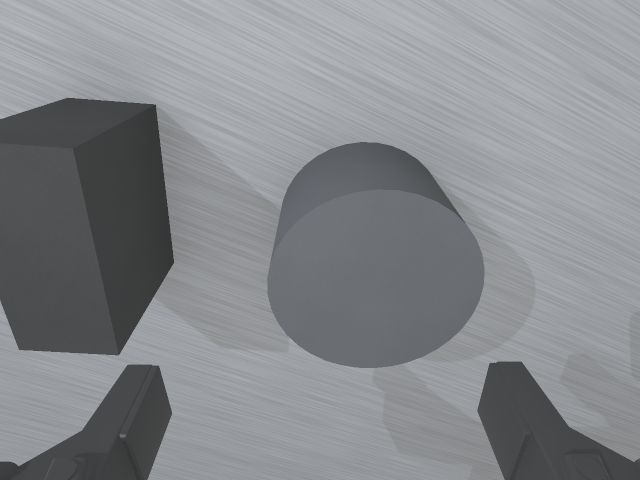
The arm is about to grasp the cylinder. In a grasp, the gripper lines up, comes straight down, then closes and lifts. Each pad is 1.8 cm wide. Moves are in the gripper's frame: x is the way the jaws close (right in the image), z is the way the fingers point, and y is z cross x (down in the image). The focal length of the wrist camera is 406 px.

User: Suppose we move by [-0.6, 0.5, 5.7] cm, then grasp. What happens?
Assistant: A finger hits the cylinder on the way in.

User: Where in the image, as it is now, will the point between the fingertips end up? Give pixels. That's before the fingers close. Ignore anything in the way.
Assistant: [306, 279]

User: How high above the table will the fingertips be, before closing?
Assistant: 2.5 cm

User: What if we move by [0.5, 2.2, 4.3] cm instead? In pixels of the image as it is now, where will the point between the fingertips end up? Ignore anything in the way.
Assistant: [337, 337]

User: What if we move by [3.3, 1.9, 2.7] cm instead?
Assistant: [420, 360]
